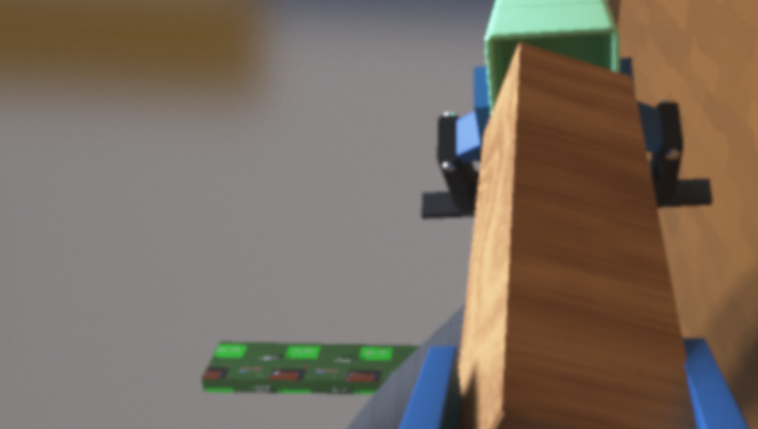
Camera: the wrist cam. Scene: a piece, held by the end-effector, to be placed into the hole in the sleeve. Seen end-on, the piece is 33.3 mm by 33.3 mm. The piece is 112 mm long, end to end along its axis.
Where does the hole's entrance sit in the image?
(554, 94)

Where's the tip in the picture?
(555, 105)

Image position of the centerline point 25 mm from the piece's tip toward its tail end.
(557, 158)

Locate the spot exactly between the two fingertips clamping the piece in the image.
(567, 375)

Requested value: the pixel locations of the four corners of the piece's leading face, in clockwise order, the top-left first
(521, 43), (628, 76), (586, 160), (487, 132)

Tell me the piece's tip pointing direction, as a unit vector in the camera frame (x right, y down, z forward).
[0.02, -0.60, 0.80]

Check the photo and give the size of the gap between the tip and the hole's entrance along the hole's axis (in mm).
9.2 mm

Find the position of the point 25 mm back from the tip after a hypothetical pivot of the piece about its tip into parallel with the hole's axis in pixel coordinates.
(557, 139)

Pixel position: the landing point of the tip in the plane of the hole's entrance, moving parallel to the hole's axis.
(555, 94)

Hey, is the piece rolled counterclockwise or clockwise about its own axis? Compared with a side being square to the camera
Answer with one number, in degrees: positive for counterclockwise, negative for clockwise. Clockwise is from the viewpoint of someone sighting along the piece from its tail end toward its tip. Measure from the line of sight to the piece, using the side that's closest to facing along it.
-22

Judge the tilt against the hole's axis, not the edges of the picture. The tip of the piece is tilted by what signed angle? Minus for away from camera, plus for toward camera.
+14°

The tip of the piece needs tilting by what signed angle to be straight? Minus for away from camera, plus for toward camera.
-14°

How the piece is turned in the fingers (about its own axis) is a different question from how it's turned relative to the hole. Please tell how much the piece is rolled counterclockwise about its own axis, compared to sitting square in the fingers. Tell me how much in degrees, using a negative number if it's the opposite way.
-23

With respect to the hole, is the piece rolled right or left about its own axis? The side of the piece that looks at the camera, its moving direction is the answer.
right

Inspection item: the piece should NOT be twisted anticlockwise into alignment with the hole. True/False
False
